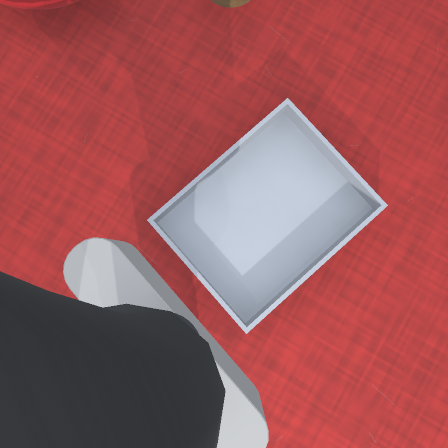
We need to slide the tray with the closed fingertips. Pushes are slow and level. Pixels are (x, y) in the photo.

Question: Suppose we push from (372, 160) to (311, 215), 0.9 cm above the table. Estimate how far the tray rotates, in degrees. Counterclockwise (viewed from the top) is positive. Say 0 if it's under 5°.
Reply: -8
